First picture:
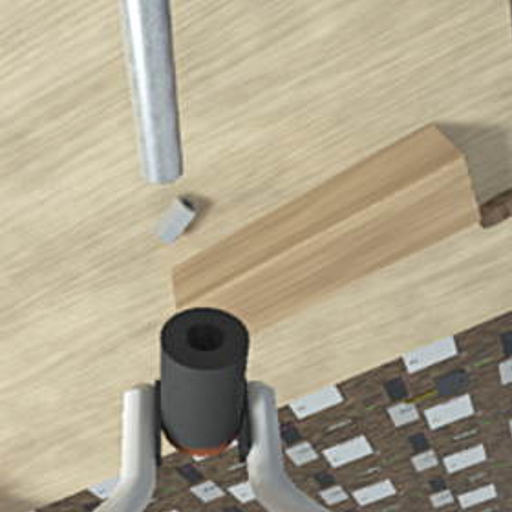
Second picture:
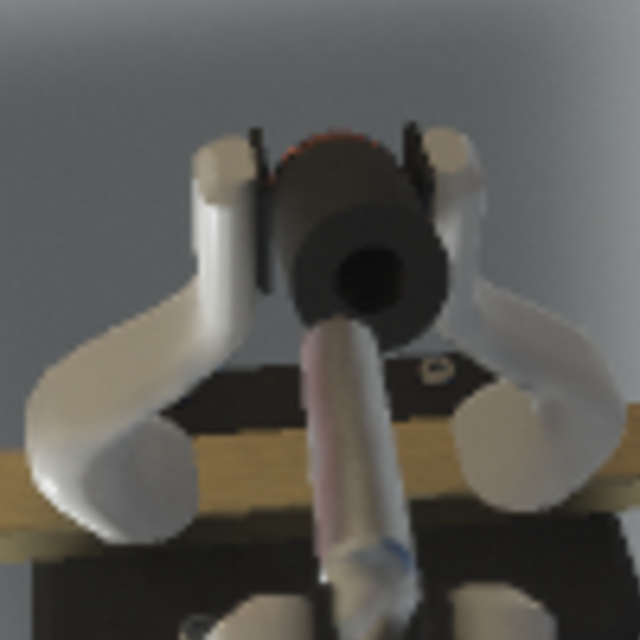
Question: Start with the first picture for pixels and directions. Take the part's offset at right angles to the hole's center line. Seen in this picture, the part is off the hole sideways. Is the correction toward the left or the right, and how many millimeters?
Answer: Toward the right, 7.1 mm

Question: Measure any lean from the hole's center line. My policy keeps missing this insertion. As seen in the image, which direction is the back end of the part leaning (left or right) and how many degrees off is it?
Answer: Left, 5 degrees

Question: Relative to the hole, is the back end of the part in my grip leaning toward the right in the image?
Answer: No

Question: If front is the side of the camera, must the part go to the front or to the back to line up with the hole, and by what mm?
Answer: To the front, 4.5 mm.

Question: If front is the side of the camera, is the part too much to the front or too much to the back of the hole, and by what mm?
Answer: Too much to the back, 4.5 mm.
